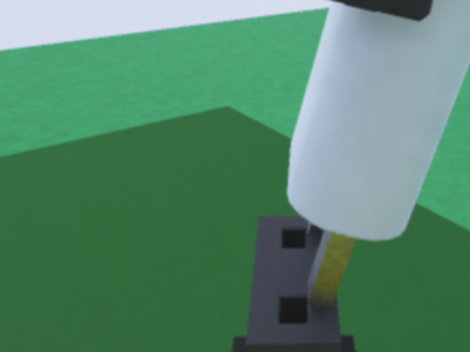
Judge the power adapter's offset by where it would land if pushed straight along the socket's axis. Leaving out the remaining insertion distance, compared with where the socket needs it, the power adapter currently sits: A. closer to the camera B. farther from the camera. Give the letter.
B
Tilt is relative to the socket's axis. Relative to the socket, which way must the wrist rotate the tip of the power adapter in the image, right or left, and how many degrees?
Right, 15 degrees
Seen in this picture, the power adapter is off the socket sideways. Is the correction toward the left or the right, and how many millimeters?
Toward the left, 4.3 mm
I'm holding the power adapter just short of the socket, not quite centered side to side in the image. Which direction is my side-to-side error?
Rightward.
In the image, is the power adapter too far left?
No
